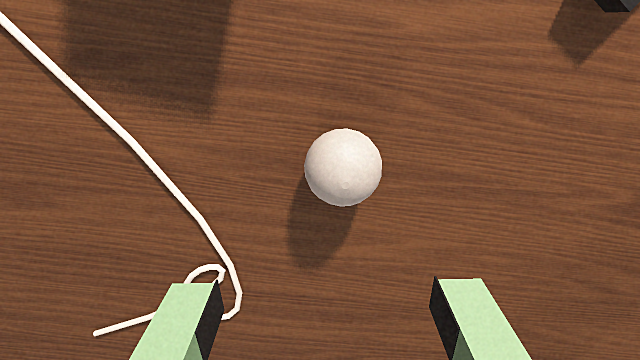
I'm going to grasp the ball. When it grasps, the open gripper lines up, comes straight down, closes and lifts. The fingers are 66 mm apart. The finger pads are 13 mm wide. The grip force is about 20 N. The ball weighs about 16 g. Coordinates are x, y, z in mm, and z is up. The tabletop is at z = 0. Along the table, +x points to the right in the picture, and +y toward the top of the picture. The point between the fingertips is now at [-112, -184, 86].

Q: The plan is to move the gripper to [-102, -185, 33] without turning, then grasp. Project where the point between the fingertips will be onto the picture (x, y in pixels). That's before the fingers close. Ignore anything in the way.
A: [345, 207]

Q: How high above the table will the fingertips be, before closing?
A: 33 mm

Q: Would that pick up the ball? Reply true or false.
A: false

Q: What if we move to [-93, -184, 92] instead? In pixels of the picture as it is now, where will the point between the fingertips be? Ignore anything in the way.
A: [390, 309]

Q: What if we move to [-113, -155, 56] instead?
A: [324, 169]
